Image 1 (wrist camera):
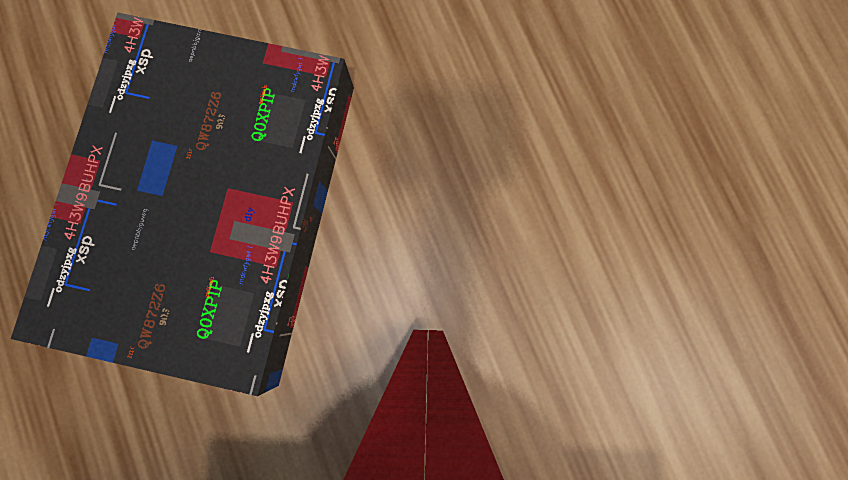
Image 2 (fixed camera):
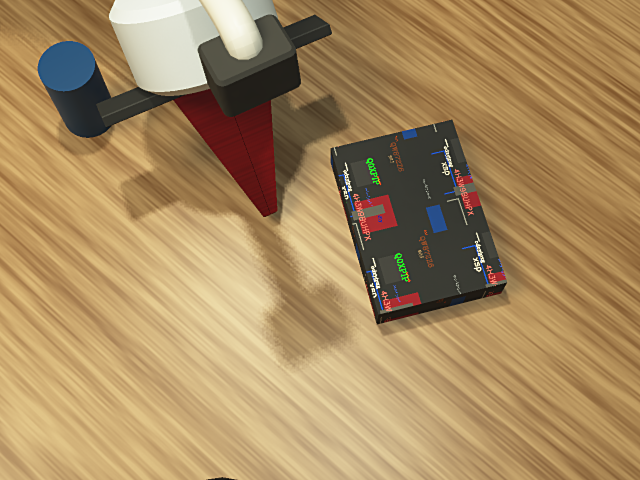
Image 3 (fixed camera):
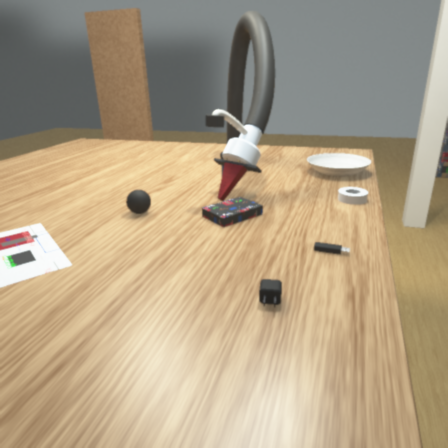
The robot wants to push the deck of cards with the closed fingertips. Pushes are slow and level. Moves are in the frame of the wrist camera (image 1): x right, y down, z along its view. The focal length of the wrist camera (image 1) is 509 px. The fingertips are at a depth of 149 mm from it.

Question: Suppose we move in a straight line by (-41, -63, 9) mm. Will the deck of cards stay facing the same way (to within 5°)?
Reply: No
